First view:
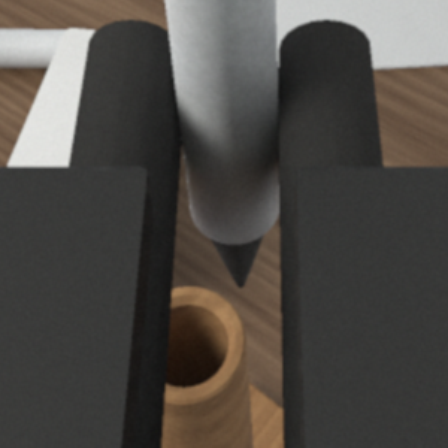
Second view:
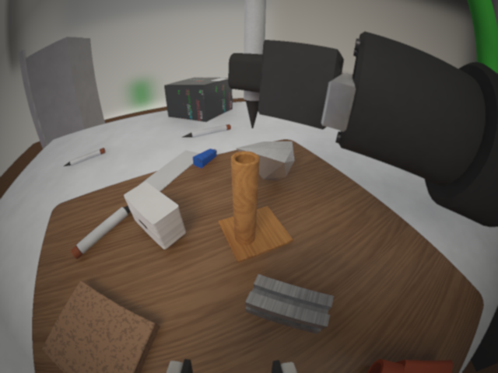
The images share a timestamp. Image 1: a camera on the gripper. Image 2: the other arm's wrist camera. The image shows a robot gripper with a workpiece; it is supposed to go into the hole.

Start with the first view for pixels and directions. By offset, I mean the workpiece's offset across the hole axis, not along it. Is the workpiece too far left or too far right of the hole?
right
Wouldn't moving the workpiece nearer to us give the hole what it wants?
No
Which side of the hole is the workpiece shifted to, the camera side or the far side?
The camera side, 1 mm.
